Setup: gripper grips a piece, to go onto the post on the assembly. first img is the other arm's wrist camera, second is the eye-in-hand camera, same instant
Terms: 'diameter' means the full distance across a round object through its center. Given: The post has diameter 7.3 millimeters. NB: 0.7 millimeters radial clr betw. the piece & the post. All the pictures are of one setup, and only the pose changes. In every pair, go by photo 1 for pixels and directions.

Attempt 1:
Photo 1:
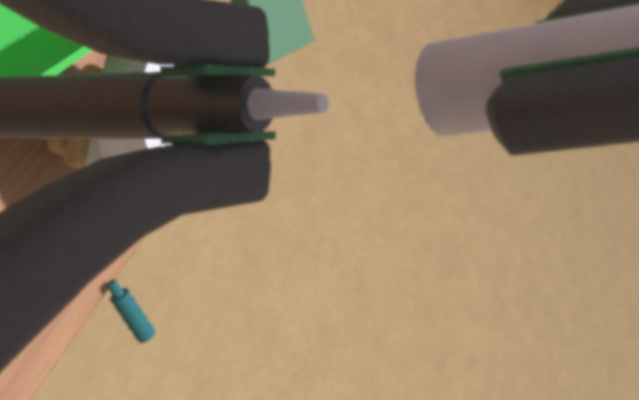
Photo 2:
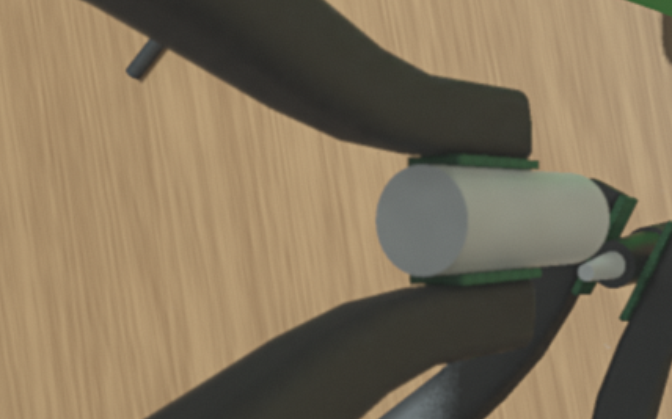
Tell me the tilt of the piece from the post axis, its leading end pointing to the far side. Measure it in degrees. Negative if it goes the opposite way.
0

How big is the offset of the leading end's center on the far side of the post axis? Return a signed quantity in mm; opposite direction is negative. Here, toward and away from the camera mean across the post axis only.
8

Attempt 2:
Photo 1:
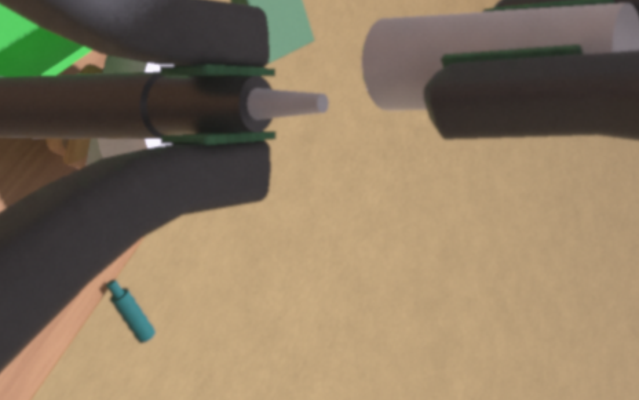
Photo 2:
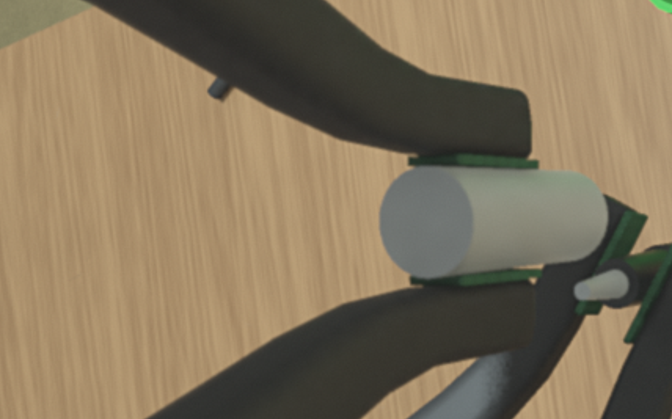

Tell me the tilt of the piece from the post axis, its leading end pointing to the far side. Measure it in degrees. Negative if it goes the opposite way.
-1

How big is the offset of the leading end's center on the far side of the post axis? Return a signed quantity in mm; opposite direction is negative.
8

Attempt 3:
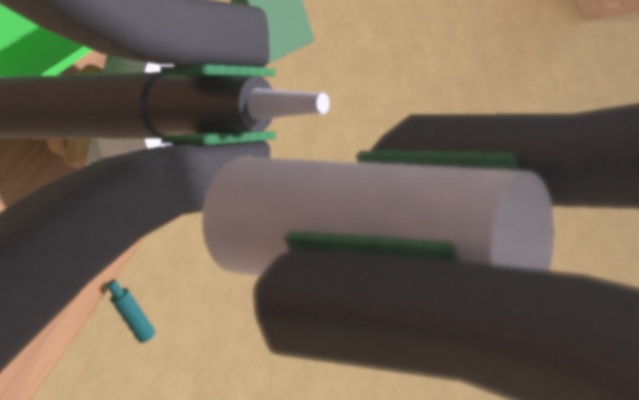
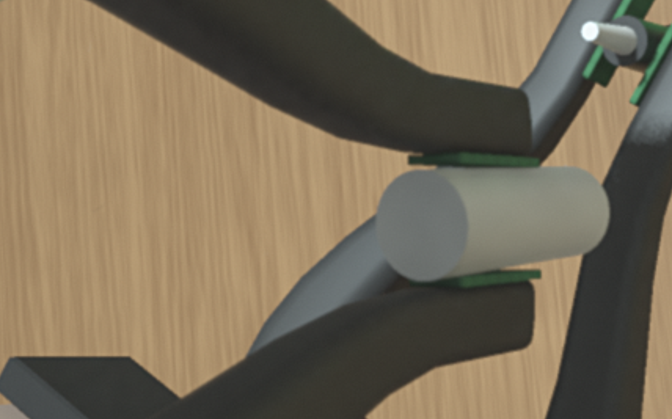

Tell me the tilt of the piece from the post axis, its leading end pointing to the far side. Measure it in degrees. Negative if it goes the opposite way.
2

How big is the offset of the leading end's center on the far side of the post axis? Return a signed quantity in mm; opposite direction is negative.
-19
